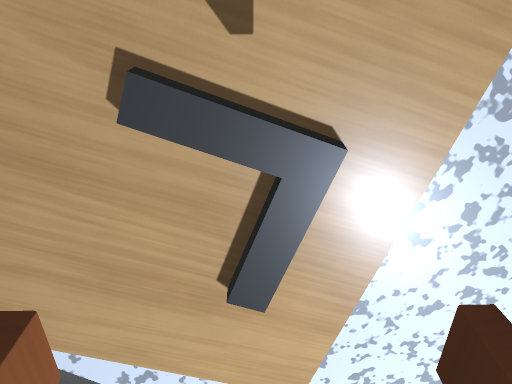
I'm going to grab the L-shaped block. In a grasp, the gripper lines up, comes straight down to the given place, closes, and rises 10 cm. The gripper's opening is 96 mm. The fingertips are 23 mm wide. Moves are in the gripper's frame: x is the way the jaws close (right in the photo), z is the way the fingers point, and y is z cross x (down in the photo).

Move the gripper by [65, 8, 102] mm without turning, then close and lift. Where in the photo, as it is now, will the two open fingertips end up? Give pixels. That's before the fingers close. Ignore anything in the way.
[282, 185] and [471, 184]

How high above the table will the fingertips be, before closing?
5 mm

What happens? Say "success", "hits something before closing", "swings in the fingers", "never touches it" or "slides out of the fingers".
hits something before closing
